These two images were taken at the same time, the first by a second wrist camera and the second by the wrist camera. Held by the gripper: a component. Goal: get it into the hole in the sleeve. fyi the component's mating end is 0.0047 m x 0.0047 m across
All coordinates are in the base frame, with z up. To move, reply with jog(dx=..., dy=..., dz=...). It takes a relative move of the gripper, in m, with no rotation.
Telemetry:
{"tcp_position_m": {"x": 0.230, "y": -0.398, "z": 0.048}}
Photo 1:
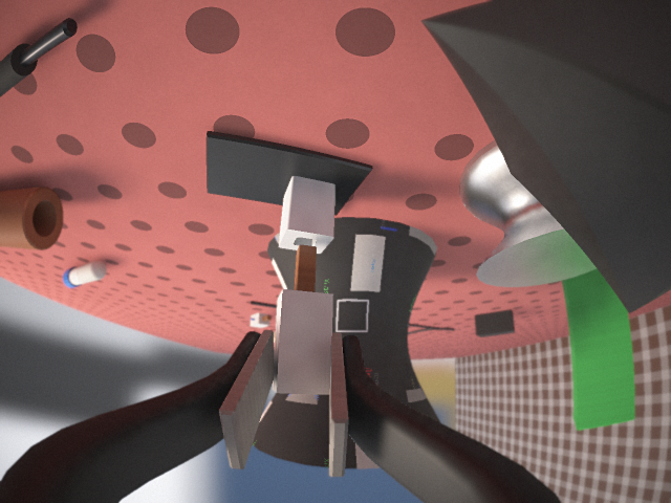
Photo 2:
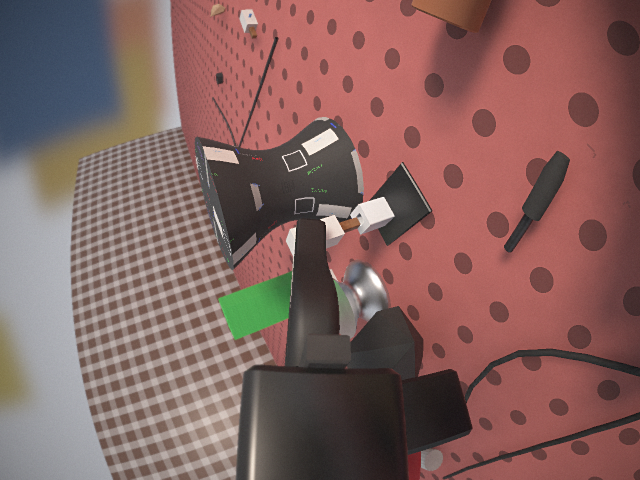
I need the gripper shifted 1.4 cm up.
jog(dx=0.000, dy=0.000, dz=0.014)

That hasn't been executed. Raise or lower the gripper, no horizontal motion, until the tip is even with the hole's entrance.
jog(dx=0.000, dy=0.000, dz=-0.002)
